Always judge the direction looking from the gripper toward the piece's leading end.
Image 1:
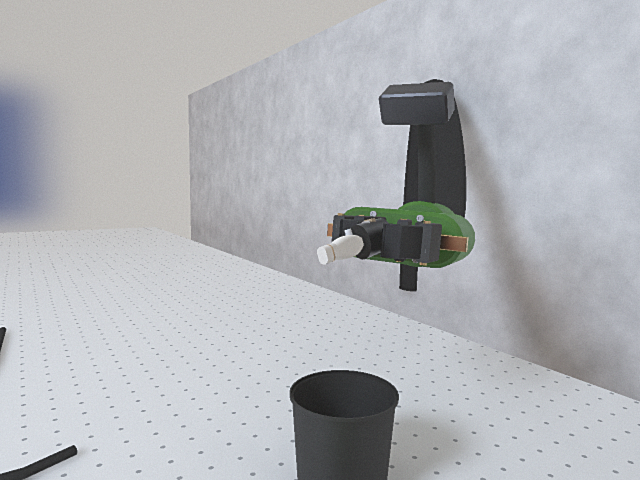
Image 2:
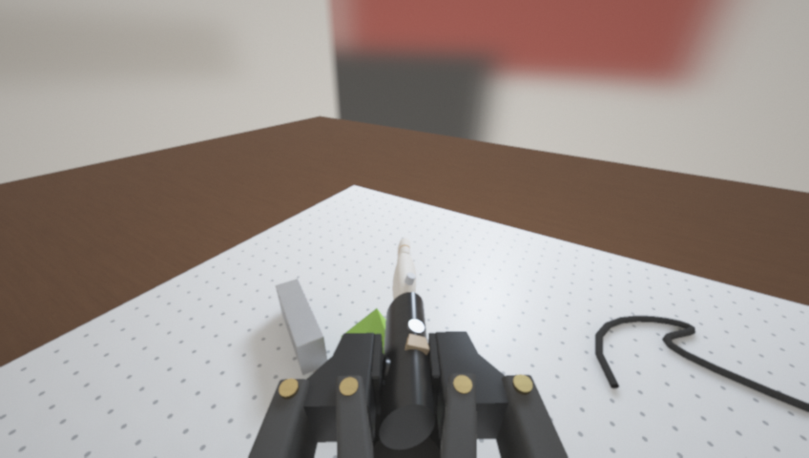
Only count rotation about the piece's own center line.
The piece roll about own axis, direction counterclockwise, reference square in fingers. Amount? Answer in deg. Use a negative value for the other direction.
-19

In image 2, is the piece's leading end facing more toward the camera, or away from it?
Away

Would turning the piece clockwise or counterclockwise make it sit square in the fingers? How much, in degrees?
19° counterclockwise
